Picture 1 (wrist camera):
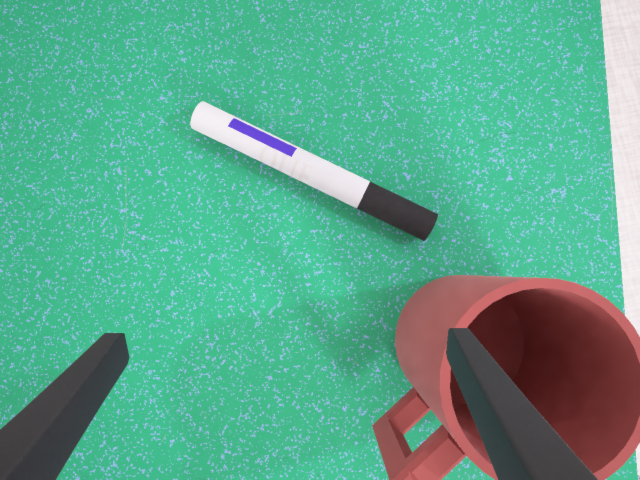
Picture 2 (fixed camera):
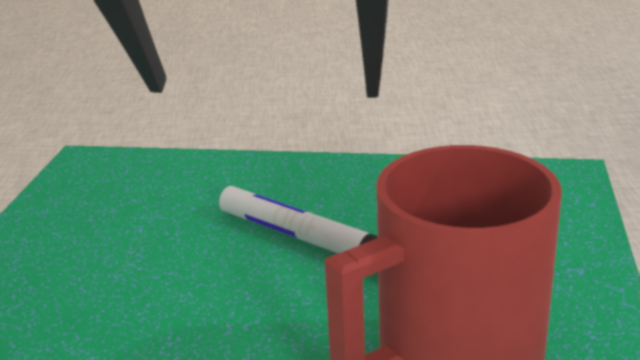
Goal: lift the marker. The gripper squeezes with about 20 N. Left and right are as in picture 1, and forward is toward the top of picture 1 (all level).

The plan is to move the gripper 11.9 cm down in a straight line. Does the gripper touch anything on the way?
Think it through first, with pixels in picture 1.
Path of the gripper's tip: (286, 343) to (304, 307)
Height above the table: 12.4 cm to 0.5 cm
After 4.5 cm, a finger hits the mug at (443, 361).
Answer: Yes
